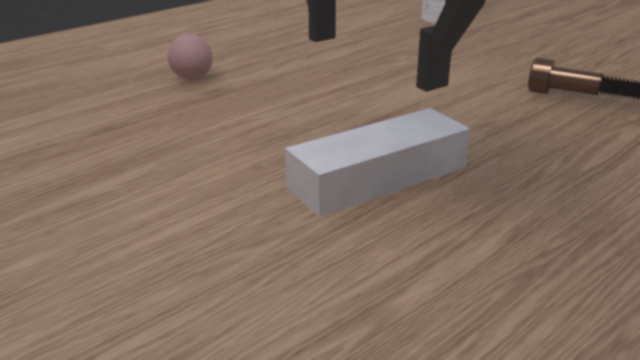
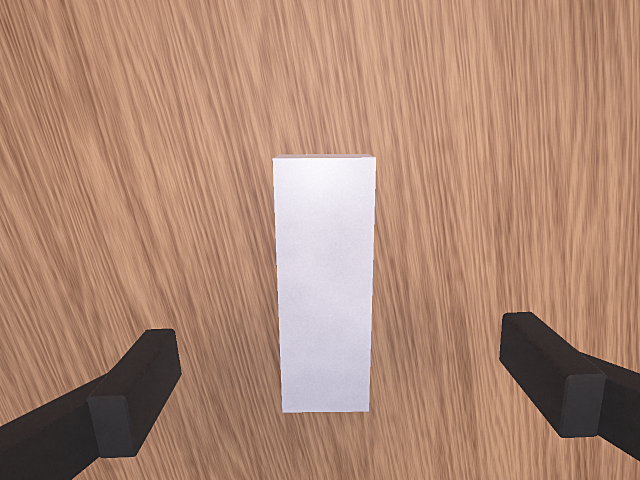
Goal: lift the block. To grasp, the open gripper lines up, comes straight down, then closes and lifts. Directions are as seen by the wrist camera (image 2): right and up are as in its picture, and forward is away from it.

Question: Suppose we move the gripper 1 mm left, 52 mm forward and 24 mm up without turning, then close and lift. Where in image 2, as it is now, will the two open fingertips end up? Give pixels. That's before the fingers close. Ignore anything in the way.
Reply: (217, 266) and (445, 256)

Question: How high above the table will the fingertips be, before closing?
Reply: 29 mm

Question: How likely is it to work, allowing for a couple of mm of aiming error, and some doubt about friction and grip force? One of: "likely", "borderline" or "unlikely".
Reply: borderline
